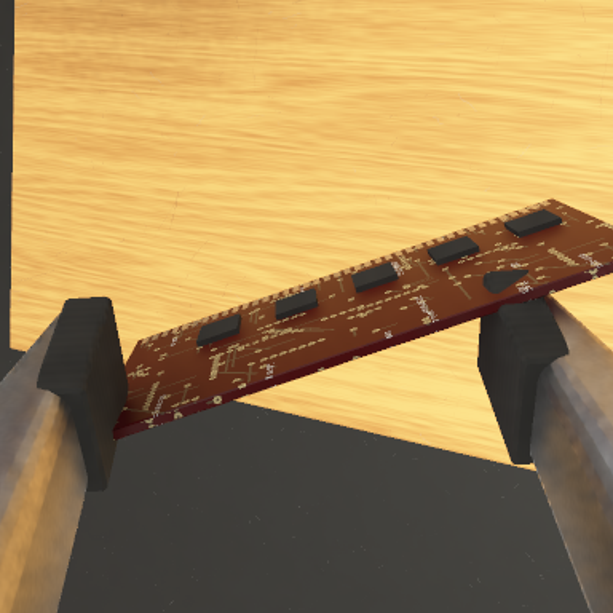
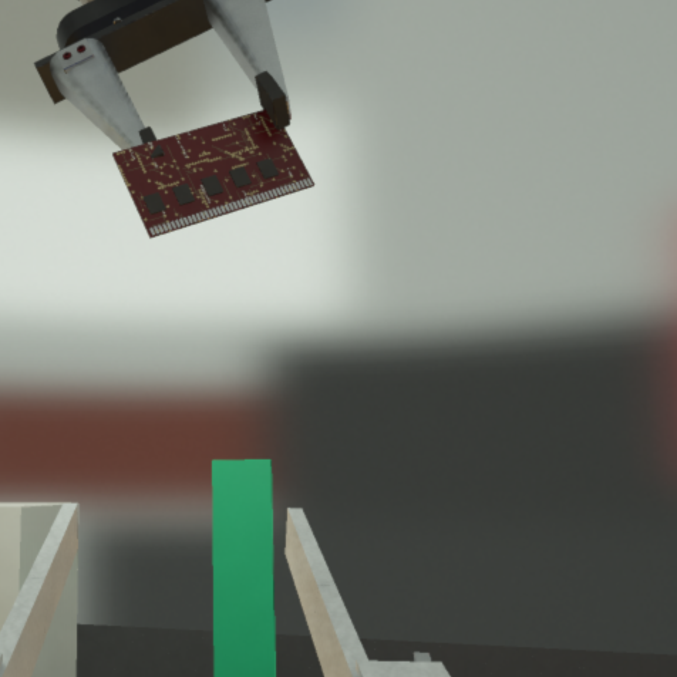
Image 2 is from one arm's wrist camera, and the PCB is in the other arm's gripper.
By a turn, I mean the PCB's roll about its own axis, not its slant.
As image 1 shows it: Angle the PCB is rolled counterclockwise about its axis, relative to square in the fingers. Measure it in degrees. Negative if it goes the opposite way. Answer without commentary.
16
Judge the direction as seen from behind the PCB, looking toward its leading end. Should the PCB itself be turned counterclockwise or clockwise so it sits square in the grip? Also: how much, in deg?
16° clockwise
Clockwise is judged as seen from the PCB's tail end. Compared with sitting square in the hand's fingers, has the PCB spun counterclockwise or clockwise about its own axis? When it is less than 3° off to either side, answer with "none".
Counterclockwise
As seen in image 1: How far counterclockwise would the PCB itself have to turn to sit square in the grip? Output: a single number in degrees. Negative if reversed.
-16
